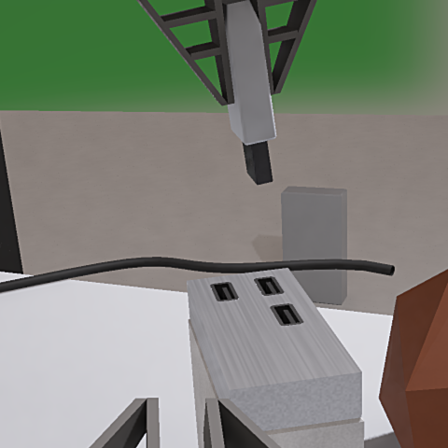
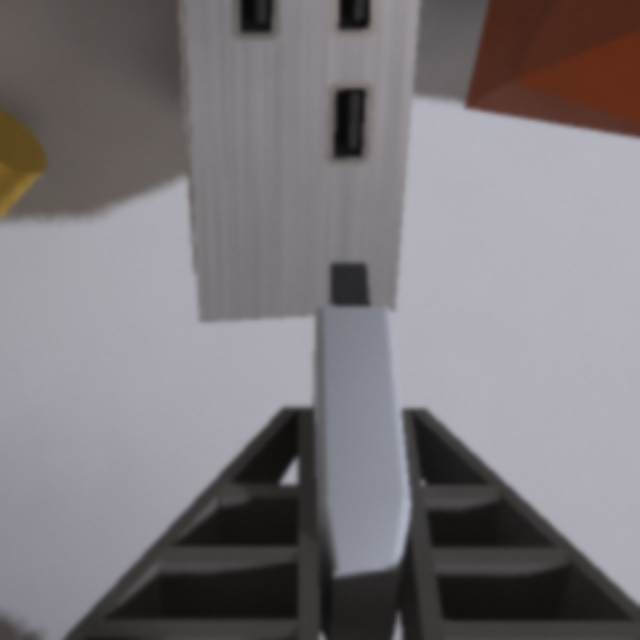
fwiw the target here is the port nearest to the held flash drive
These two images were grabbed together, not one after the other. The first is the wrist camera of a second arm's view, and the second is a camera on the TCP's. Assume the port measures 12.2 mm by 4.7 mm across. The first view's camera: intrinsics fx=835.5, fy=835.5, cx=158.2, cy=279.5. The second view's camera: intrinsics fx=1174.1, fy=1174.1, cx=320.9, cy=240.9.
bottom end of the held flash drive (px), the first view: (259, 177)
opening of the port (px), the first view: (286, 314)
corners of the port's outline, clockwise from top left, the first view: (273, 307), (288, 305), (300, 322), (283, 324)
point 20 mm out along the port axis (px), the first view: (284, 250)
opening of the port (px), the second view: (349, 123)
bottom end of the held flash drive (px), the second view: (346, 300)
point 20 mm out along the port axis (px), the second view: (369, 194)
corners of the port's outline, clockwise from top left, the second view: (335, 88), (366, 87), (362, 157), (332, 158)
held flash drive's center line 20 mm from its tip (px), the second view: (352, 413)
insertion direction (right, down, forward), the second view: [-0.12, -0.58, 0.81]
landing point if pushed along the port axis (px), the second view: (307, 130)
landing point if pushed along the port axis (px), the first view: (265, 318)
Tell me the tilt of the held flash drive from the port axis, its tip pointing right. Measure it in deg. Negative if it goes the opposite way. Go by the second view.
+6
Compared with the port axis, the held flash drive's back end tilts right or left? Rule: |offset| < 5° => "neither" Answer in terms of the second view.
left
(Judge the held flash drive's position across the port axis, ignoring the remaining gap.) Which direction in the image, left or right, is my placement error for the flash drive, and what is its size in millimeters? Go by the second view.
Left, 6.4 mm
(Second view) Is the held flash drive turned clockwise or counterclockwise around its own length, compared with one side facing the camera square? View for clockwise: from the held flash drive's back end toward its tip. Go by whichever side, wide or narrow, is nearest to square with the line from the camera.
clockwise
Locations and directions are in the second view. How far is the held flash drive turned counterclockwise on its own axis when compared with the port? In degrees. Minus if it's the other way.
0
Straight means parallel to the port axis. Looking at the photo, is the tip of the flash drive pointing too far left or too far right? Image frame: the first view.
It's pointing too far right.
